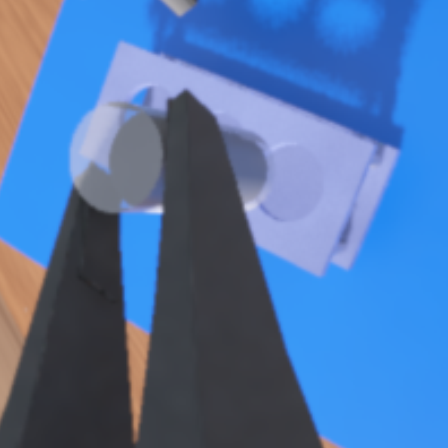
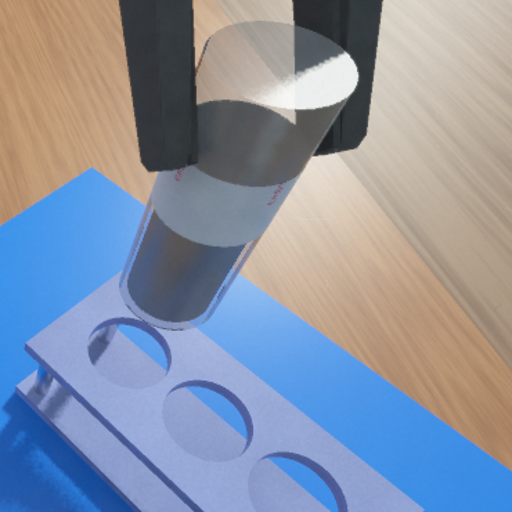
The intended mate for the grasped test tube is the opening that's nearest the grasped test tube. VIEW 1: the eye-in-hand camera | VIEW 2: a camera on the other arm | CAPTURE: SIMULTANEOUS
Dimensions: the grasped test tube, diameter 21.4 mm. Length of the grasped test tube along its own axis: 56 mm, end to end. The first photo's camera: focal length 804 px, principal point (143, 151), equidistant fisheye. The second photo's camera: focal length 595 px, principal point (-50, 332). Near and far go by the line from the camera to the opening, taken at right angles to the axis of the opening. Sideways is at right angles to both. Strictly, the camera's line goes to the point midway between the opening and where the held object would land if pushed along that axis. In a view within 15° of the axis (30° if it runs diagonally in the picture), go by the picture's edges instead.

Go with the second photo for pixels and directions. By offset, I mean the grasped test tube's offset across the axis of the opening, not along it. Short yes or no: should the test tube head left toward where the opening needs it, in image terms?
Yes
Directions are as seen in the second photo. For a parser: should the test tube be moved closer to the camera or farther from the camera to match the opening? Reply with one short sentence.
It should be moved farther from the camera.
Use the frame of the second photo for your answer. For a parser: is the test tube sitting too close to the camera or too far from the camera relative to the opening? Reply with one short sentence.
It is too close to the camera.
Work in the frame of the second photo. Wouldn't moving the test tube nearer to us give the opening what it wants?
No
